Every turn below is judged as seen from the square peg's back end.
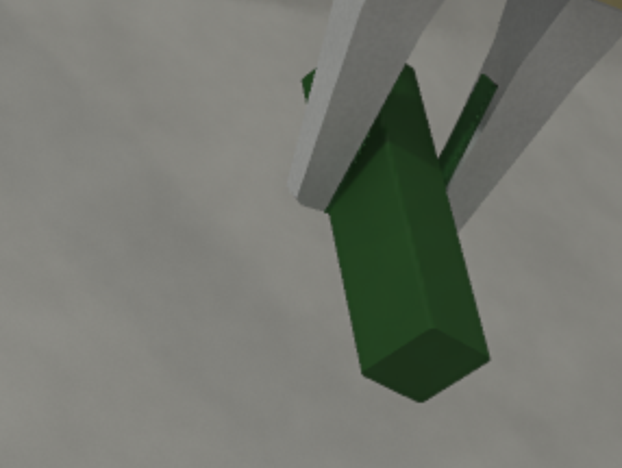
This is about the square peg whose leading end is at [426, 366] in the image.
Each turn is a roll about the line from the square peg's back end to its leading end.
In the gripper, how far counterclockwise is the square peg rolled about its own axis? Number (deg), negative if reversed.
14.5
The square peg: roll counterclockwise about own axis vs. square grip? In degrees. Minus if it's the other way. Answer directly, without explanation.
14.5
